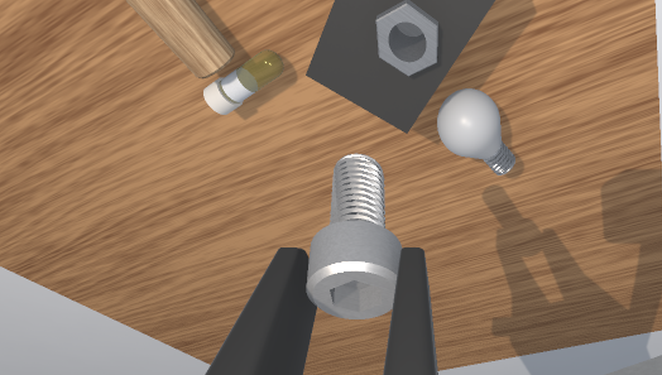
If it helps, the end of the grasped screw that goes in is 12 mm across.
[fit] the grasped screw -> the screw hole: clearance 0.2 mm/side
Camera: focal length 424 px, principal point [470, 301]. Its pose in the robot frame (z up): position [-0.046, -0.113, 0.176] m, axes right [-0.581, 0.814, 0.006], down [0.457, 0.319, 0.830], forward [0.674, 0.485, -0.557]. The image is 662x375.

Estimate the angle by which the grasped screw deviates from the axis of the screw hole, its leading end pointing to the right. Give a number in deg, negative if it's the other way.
-7
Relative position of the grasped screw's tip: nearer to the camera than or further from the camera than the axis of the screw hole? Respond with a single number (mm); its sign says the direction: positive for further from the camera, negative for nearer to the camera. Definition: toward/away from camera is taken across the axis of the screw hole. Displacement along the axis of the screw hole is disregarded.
+2.5
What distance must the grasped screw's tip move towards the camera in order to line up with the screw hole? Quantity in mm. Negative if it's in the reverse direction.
+2.5
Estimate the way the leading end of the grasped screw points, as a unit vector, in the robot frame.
[0.08, -0.10, -0.99]
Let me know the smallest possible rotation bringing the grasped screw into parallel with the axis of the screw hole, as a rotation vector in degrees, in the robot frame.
[6, 4, 0]
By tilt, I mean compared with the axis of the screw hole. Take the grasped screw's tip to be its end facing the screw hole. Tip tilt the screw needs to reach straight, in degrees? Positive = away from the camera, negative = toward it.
-3°
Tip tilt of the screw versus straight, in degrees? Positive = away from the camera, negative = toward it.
+3°
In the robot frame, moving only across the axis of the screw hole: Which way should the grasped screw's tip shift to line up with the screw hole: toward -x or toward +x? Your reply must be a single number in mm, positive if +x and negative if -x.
-4.2
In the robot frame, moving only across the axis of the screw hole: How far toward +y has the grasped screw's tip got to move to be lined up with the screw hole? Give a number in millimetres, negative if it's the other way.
+5.4
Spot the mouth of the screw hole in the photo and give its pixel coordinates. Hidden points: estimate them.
[407, 42]
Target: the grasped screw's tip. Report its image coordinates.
[359, 173]
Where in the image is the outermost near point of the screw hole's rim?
[411, 23]
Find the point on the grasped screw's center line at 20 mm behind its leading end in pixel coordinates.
[358, 233]
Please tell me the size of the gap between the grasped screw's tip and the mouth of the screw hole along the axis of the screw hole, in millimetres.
63.9
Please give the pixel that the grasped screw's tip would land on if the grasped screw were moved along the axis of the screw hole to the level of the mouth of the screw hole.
[386, 43]
